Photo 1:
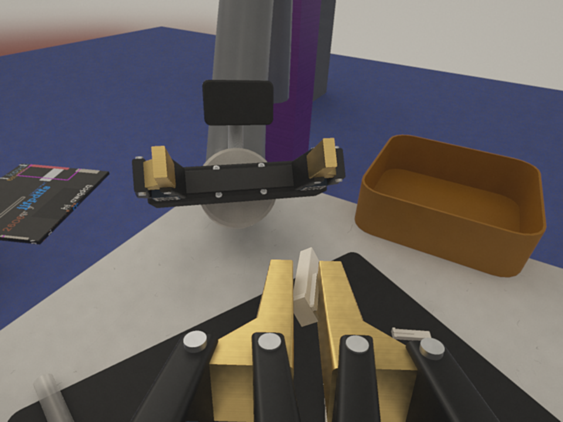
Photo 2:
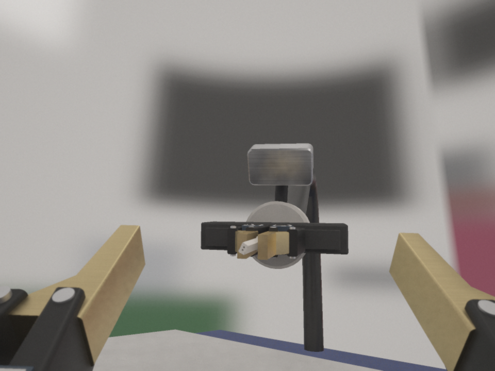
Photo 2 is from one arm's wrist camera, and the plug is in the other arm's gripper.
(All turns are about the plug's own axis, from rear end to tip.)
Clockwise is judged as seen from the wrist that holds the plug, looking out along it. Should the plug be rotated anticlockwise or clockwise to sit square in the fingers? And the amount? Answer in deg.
29 deg clockwise
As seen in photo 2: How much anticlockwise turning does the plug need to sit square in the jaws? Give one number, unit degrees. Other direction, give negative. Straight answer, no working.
29
